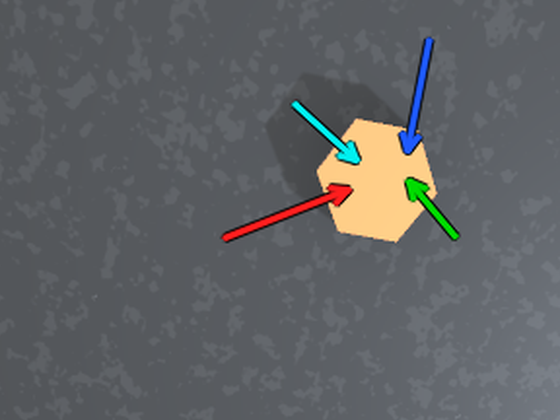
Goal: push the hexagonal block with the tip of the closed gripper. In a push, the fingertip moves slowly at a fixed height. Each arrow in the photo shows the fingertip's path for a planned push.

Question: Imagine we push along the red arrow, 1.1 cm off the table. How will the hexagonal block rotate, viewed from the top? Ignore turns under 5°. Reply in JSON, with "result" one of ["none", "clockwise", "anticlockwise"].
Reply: {"result": "none"}

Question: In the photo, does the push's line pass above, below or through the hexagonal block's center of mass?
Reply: Through it

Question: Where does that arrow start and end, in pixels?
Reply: From (225, 237) to (348, 189)
